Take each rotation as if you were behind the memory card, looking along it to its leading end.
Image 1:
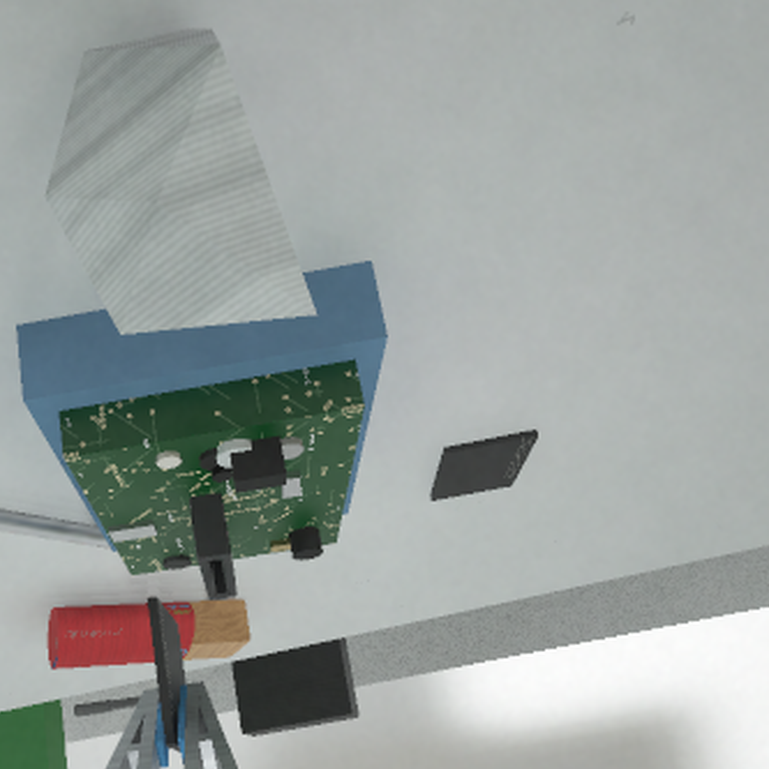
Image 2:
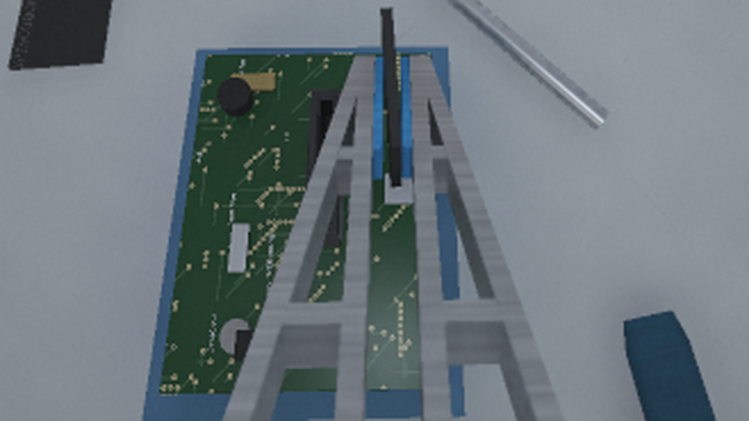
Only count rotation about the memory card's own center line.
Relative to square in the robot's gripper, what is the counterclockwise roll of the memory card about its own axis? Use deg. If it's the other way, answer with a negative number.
4

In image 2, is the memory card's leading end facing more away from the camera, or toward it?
away
